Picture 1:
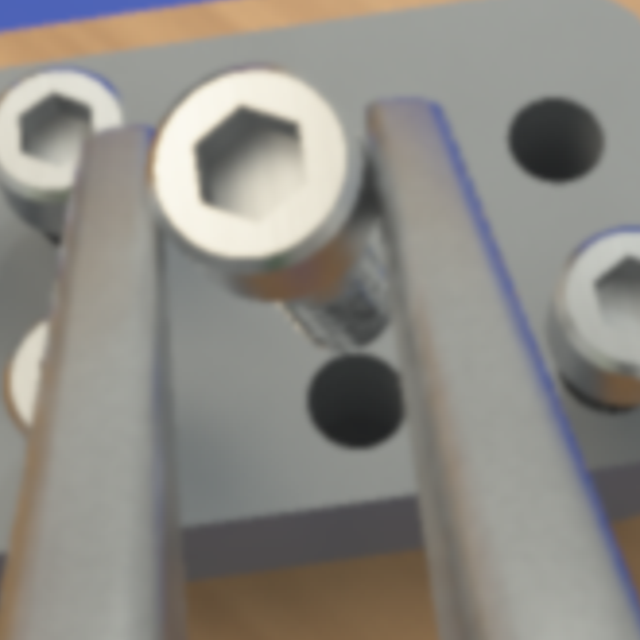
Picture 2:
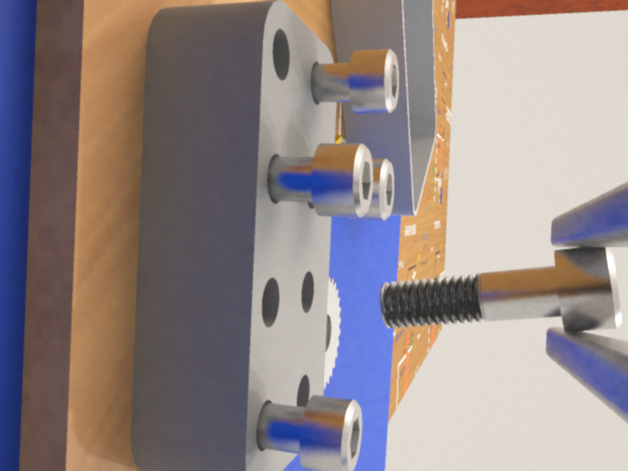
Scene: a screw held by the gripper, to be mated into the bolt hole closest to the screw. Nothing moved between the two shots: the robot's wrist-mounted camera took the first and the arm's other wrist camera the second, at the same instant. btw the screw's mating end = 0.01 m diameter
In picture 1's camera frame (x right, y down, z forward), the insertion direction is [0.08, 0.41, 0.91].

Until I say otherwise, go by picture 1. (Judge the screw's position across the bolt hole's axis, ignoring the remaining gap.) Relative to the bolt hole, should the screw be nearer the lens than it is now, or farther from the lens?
Nearer

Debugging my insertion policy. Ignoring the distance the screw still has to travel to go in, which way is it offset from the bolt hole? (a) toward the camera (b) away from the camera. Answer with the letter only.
b

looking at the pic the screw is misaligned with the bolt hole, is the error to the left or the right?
to the left

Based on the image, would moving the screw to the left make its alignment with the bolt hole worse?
Yes

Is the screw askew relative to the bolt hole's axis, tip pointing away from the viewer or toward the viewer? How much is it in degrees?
Away, 8 deg

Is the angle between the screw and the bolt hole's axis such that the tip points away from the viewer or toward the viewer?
Away

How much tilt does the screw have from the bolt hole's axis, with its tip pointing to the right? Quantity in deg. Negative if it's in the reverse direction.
8

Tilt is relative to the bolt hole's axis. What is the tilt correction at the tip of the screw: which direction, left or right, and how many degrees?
Left, 8°
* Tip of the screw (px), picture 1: (344, 302)
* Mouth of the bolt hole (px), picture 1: (357, 400)
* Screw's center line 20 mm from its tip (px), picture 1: (308, 249)
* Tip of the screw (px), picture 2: (386, 305)
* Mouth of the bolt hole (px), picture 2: (270, 302)
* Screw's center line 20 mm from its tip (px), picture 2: (482, 297)
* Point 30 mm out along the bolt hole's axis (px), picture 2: (407, 313)
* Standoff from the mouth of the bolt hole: 25.2 mm
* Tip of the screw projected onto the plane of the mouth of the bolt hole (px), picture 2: (274, 296)
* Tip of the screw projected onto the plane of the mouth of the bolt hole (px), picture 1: (344, 385)

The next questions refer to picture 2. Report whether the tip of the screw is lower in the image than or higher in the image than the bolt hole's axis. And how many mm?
Higher, 1.3 mm

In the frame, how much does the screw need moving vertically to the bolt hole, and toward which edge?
1.3 mm, toward the bottom edge

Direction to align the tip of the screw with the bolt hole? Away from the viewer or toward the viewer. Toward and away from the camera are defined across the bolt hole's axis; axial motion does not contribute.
Toward

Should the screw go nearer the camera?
Yes
